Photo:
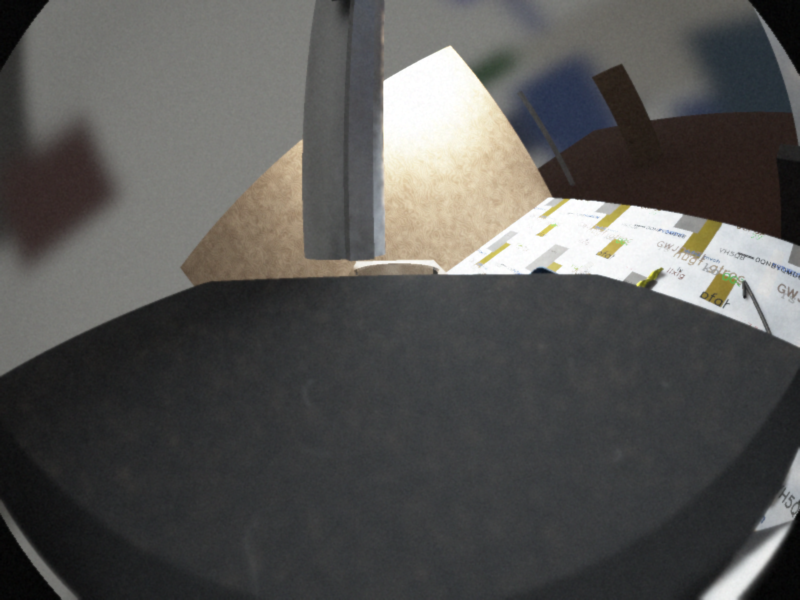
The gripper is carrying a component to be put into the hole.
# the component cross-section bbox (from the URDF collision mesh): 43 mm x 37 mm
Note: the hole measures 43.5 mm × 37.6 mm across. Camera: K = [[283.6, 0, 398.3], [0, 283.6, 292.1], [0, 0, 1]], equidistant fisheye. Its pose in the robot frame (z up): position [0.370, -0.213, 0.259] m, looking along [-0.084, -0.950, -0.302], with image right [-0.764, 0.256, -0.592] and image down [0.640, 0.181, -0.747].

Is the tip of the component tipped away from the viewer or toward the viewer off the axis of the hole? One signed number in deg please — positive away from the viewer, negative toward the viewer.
-1.6
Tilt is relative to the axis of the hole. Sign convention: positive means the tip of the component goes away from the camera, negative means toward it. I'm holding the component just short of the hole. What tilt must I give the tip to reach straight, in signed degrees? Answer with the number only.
1.6
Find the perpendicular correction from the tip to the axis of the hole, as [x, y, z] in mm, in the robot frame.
[-18.3, 5.7, -13.8]
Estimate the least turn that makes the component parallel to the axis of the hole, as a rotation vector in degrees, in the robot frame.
[-1, 0, -1]
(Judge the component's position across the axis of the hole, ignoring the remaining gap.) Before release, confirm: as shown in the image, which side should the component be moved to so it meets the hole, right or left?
Right
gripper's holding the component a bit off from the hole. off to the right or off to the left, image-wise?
to the left
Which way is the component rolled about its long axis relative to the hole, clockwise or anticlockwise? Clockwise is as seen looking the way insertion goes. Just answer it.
anticlockwise
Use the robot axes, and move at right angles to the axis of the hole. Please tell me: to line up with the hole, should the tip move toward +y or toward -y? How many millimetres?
5.7 mm +y
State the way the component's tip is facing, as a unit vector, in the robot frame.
[0.59, -0.05, -0.80]
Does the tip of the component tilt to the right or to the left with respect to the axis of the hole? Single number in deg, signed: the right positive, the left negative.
-0.2
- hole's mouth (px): [396, 270]
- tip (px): [344, 254]
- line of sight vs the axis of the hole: 79.0 deg
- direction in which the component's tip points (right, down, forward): [0.01, 0.97, 0.24]
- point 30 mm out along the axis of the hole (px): [396, 203]
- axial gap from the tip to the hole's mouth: 7.7 mm
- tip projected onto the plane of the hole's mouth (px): [345, 271]
